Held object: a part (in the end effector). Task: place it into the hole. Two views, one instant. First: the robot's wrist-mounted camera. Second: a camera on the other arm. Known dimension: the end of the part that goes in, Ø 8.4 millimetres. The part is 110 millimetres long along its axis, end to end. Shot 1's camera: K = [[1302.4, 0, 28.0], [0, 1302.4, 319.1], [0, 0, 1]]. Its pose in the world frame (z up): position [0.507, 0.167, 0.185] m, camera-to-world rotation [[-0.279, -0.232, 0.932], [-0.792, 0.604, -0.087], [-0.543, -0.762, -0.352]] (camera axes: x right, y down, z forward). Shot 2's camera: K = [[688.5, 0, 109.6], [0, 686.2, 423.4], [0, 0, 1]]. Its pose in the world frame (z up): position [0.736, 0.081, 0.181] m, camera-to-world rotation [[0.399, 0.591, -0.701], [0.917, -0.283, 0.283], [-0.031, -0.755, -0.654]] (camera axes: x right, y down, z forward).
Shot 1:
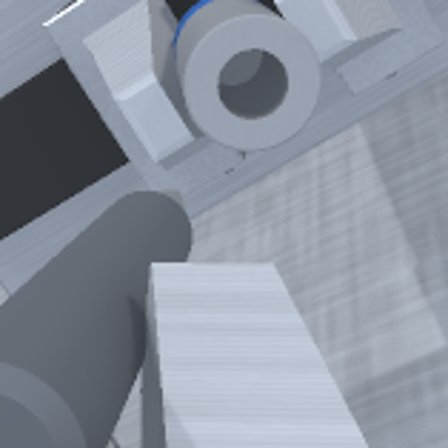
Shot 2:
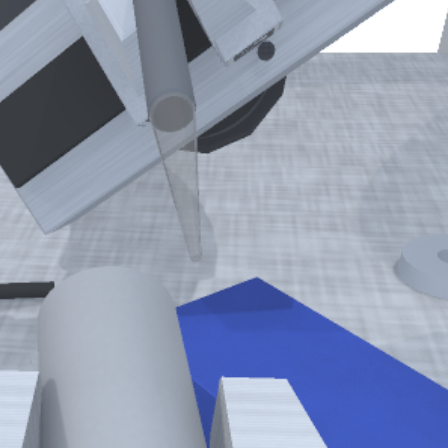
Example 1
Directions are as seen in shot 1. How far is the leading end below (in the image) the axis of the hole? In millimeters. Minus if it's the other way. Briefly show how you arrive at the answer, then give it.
Leading end at x=174, y=196, hole at x=252, y=84
Gap along the axis ≈ 17.6 mm
Pushed straight in, it lands at x=170, y=169
Its miss has a component of 86.1 px down in the image
Scale that way ≈ 7.51 px/mm
Offset = 86.1 / 7.51 = 11.5 mm
So: 11.5
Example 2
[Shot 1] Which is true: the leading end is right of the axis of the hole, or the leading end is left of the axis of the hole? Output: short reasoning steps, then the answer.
Leading end at x=174, y=196, hole at x=252, y=84
Gap along the axis ≈ 17.6 mm
Pushed straight in, it lands at x=170, y=169
Its miss has a component of 78.7 px left
Scale that way ≈ 7.57 px/mm
Offset = 78.7 / 7.57 = 10.4 mm
So: Left
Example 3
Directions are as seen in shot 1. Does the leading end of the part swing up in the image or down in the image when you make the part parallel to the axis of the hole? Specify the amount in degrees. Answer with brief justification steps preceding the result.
Leading end at x=174, y=196
50 mm back along its center line: x=131, y=256
If it were straight, that would be at x=193, y=317
The difference has a component of 57.8 px up in the image
At about 11.32 px/mm, that's 57.8 / 11.32 = 5.1 mm
Its rear end leans asin(5.1 / 50) = 6° that way, so its leading end points down in the image
So: 6 deg up
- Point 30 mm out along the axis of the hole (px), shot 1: x=277, y=118
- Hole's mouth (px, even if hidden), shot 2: x=106, y=321
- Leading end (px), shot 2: x=195, y=258
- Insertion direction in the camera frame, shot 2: [0.08, 0.76, -0.65]
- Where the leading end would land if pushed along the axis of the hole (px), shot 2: x=217, y=336
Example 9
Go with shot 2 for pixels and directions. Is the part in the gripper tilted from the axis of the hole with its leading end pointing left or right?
Left
